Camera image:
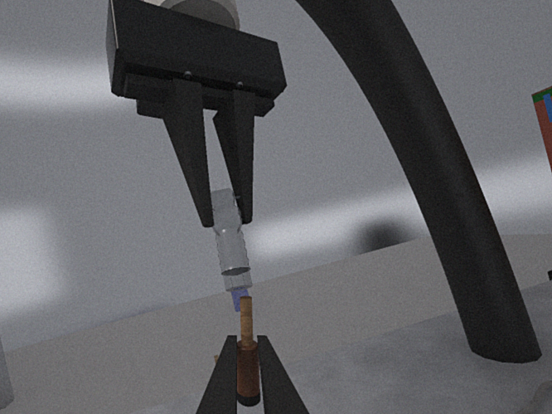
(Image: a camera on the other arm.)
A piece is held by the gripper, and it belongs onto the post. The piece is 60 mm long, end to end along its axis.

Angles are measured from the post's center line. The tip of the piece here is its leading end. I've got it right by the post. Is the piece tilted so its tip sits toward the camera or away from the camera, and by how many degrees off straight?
Tip toward the camera, 23.0°

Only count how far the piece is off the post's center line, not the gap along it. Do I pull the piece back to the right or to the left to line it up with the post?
right

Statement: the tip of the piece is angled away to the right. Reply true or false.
true

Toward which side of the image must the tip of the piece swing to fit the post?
Left

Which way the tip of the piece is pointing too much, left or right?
It points too much to the right.
